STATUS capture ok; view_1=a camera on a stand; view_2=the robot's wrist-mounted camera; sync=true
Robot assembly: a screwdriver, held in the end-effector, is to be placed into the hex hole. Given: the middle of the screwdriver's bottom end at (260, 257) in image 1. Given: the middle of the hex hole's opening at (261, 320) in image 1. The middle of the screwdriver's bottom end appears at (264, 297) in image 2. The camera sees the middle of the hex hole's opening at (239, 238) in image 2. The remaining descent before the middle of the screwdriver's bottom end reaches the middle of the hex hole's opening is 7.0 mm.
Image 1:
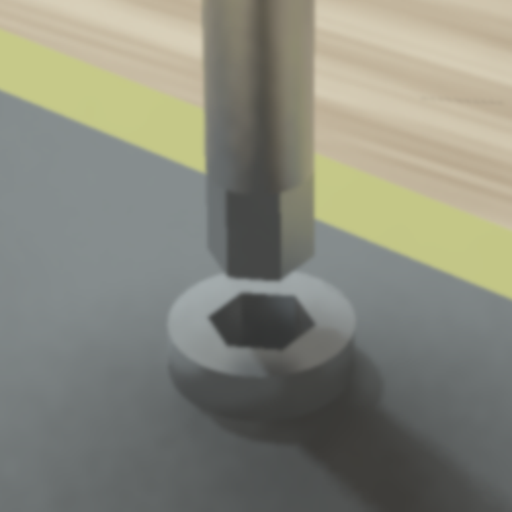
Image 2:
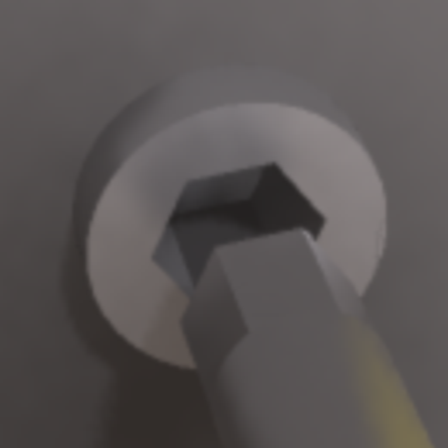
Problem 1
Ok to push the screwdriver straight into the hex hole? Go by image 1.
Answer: Yes. It's lined up and straight, so slide it straight in.
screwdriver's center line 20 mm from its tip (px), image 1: (259, 69)
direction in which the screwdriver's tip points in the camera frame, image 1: [-0.03, 0.87, 0.49]
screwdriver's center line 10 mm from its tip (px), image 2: (303, 390)
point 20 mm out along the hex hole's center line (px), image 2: (315, 421)
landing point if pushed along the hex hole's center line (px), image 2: (239, 237)
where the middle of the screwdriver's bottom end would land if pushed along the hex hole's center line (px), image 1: (261, 320)
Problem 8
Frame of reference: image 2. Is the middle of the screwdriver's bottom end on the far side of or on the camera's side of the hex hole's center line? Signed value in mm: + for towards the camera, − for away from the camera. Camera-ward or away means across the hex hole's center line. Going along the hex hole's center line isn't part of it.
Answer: 0.1
